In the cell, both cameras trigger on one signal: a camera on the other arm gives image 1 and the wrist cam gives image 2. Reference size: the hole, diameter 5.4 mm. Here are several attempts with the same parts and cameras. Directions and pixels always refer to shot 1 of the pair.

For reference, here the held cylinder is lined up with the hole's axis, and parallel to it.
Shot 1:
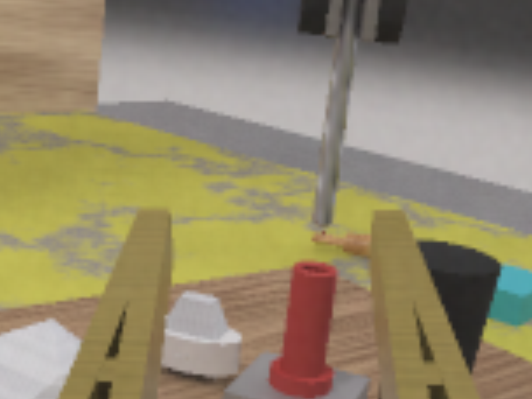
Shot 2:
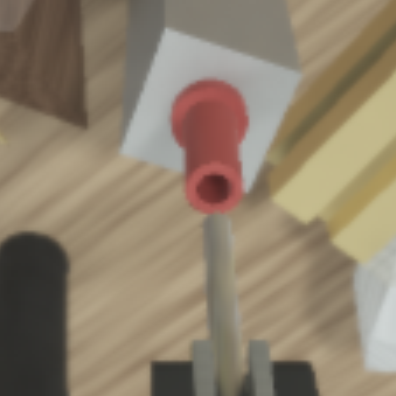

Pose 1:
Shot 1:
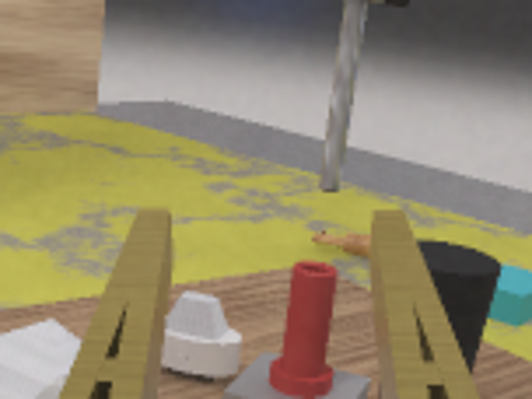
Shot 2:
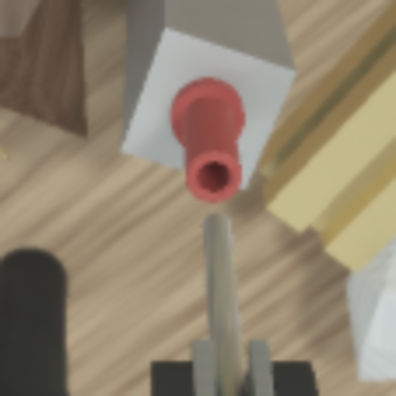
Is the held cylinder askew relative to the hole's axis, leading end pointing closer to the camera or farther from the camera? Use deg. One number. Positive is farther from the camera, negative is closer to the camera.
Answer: -3
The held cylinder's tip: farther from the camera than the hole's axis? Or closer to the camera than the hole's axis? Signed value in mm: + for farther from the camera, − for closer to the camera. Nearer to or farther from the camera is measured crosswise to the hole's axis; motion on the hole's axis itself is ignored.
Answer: -1
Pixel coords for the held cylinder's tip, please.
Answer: (328, 191)
